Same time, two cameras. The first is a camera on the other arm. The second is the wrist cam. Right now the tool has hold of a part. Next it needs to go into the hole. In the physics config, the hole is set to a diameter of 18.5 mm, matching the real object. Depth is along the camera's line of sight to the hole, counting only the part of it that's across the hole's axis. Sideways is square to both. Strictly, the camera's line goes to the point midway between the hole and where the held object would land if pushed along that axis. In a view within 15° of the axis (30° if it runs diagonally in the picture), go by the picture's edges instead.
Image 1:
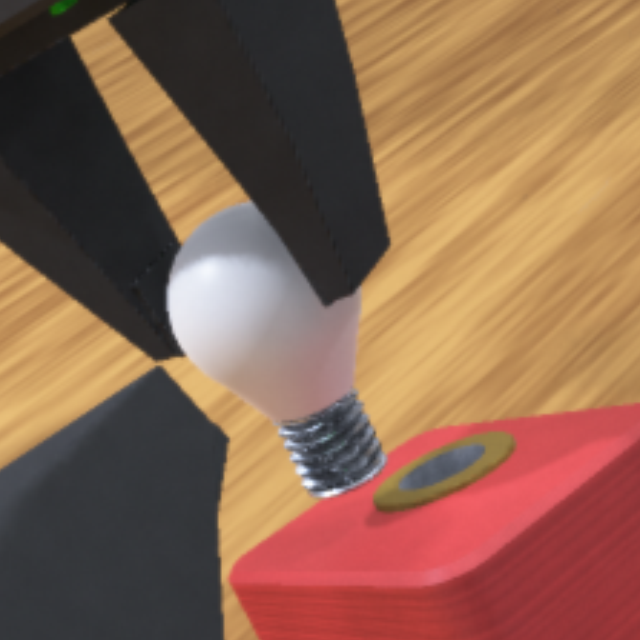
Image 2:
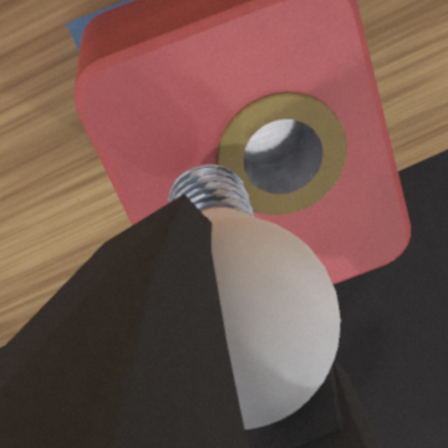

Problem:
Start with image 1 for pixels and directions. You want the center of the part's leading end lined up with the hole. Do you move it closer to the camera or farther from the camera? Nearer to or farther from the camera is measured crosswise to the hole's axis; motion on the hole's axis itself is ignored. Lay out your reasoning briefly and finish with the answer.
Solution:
Image 1: leading end at [347, 477], hole at [441, 467]
Image 2: leading end at [206, 195], hole at [283, 157]
Let g be the gap along the axis, d the offset away from image 1's camera, and s the offset to the right in image 1
s ≈ -17.0 mm
In image 1 it looks 5.8 mm out along the axis: 0.96 g + 0.27 d + 0.01 s = 5.8
In image 2 it looks -1.1 mm out along the axis: 0.46 g - 0.64 d + 0.62 s = -1.1
Solving: g = 8.6 mm, d = -8.6 mm
Answer: Farther
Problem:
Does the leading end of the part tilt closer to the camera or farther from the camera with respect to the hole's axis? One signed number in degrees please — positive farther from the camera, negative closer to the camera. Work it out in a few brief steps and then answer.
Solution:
If it were straight, the part would be seen about 76° from end-on
It's seen about 69° from end-on
Its back end leans 76 - 69 = 7° closer to the camera, so its leading end points farther from the camera
Answer: 7
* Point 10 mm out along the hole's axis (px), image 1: [420, 422]
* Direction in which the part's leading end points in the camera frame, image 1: [0.39, 0.85, 0.36]
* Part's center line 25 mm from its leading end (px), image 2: [223, 270]
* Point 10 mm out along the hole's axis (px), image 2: [294, 176]
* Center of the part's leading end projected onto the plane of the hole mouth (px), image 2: [201, 178]
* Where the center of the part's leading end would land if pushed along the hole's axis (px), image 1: [367, 516]
